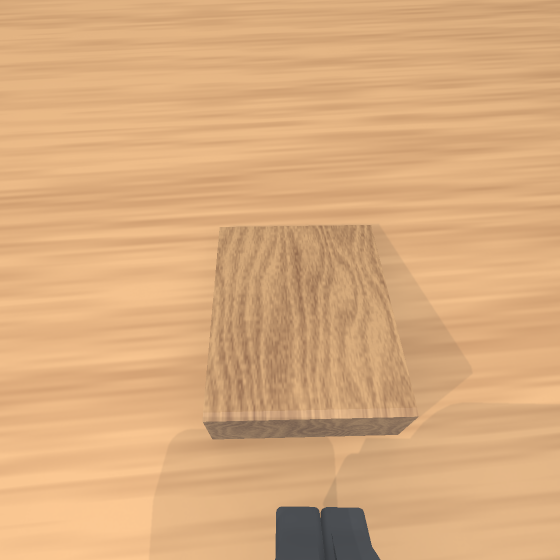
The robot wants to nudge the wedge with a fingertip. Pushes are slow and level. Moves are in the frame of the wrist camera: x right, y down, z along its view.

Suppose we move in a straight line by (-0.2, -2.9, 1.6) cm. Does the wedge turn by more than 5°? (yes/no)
no
